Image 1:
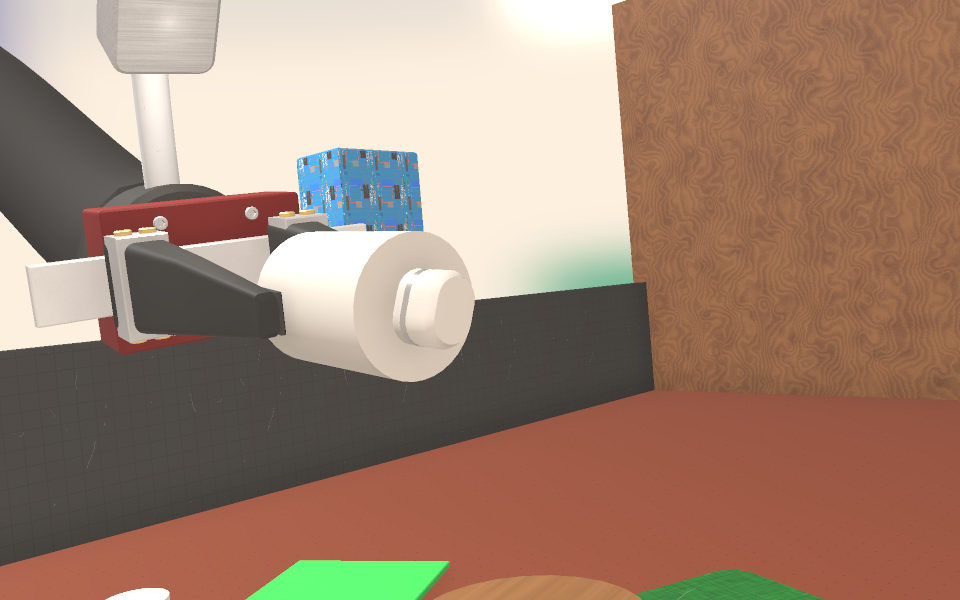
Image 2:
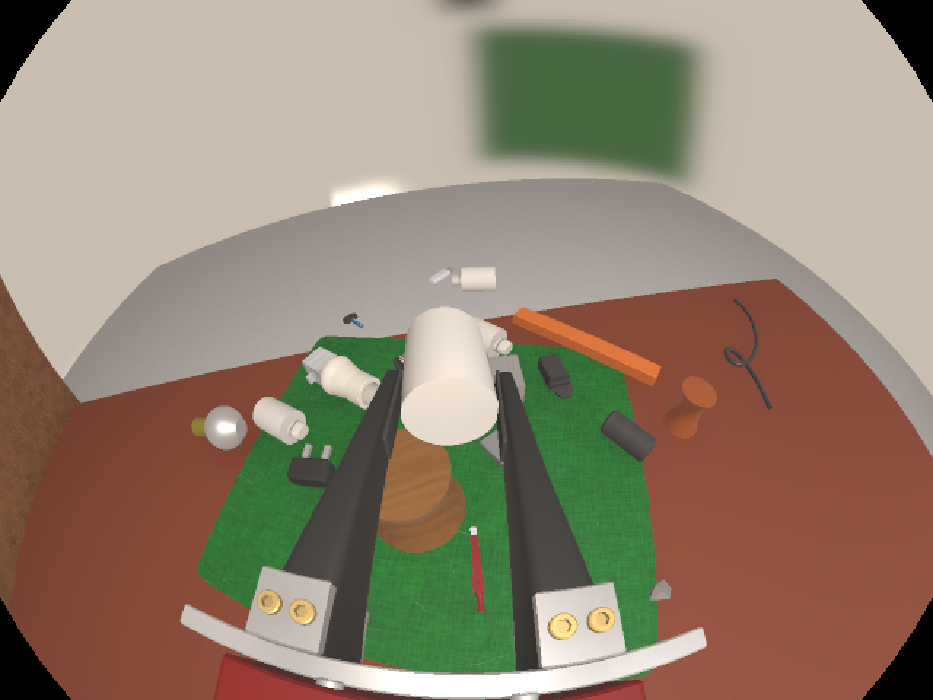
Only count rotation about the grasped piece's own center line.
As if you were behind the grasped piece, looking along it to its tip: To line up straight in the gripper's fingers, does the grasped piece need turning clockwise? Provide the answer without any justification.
Yes
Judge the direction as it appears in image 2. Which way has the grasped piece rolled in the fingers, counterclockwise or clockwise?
Counterclockwise
